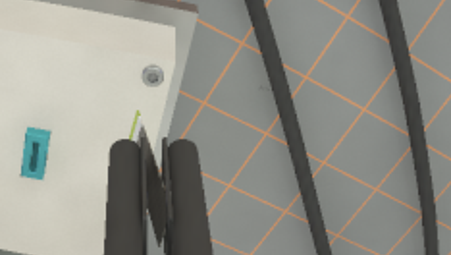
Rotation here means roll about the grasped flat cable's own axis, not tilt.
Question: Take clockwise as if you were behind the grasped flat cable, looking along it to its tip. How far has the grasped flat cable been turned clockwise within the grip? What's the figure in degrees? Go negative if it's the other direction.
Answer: 15
